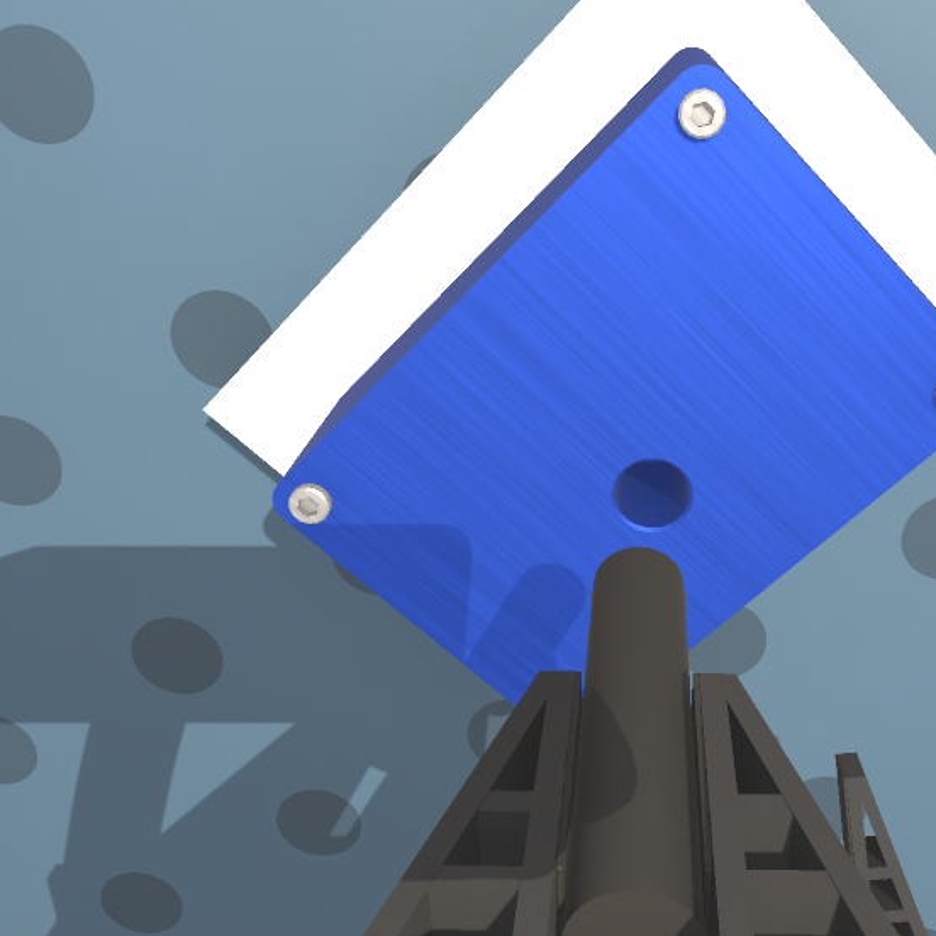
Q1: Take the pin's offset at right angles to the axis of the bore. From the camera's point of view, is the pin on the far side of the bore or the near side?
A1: The near side
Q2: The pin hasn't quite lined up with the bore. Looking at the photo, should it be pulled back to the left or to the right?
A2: It should be pulled back to the right.
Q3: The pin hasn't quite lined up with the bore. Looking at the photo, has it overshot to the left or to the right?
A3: It has overshot to the left.
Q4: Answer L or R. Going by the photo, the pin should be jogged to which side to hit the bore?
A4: R
